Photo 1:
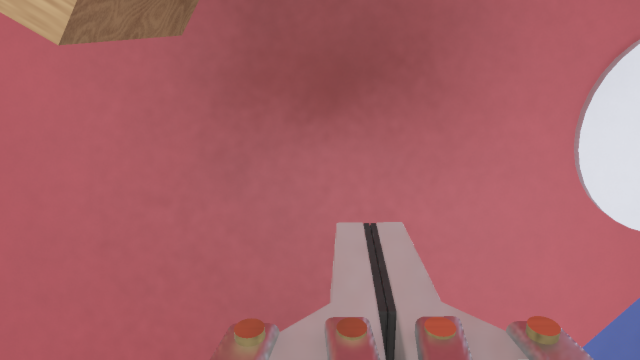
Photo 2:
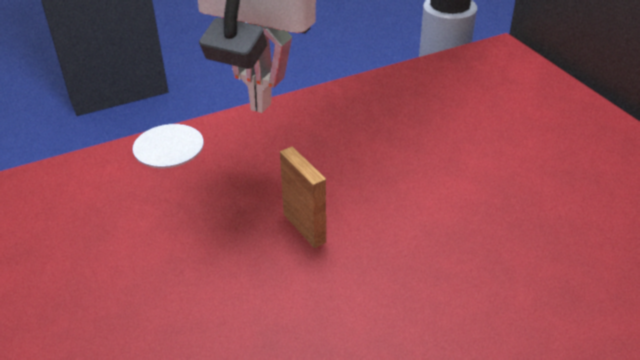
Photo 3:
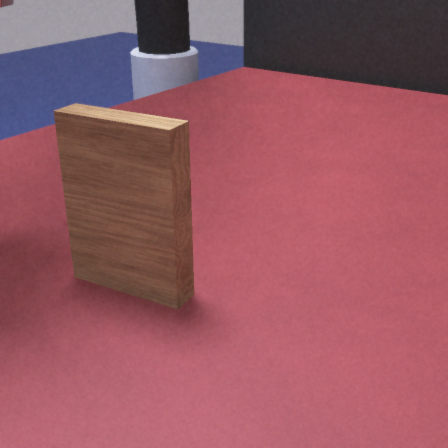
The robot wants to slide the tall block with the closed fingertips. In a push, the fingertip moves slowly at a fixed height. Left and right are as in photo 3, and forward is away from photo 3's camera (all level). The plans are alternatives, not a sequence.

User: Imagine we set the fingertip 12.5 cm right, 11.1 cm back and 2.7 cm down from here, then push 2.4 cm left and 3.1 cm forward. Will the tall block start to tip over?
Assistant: Yes

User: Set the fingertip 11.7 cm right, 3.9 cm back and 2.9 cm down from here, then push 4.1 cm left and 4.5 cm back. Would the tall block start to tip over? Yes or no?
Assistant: Yes

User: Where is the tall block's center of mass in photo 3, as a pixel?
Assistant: (126, 205)

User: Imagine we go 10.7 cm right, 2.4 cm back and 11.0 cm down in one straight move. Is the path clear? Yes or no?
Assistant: No

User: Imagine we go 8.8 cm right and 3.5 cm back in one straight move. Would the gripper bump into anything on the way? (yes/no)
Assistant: no

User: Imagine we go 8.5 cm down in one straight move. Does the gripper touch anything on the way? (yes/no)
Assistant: no
